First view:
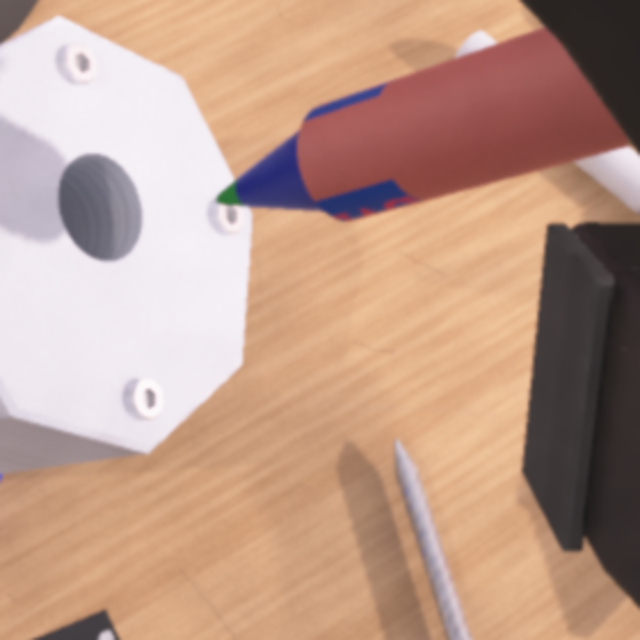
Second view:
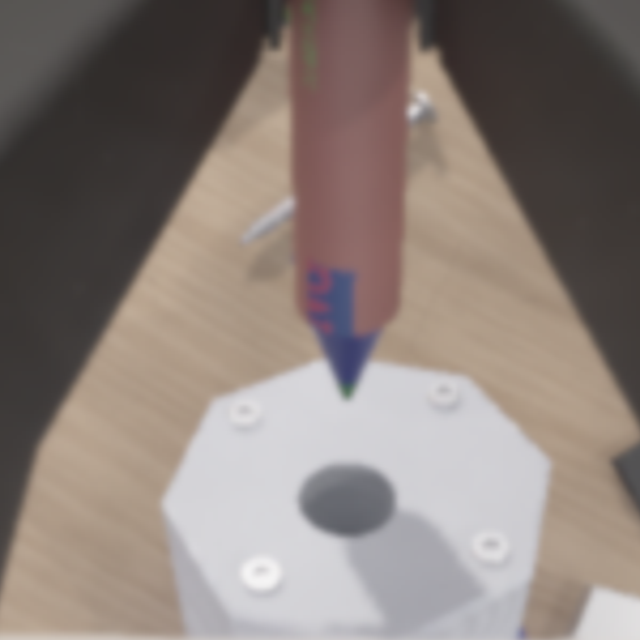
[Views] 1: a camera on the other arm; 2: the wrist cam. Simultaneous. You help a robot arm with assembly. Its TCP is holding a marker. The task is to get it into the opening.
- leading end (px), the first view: (219, 199)
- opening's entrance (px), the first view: (101, 207)
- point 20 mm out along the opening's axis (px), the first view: (197, 175)
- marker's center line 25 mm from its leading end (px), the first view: (361, 155)
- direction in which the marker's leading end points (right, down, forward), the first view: [-0.66, 0.17, 0.73]
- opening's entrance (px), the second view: (347, 498)
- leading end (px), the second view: (347, 398)
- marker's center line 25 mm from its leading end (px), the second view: (348, 279)
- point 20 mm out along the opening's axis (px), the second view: (348, 421)
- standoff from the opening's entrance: 20.3 mm
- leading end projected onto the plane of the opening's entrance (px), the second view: (346, 477)
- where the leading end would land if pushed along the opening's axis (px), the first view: (121, 229)

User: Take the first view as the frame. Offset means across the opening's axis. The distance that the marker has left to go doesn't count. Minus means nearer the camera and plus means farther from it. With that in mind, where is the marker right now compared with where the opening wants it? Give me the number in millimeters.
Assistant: +2.4 mm

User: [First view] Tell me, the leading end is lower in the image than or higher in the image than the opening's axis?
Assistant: lower

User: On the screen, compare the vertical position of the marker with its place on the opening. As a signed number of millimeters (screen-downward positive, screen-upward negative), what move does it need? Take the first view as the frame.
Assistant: -4.0 mm

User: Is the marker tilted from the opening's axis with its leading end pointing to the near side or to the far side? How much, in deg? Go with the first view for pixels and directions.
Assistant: 0.0°

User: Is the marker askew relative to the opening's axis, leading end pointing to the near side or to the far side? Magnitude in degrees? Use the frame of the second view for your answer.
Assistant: 0.0°
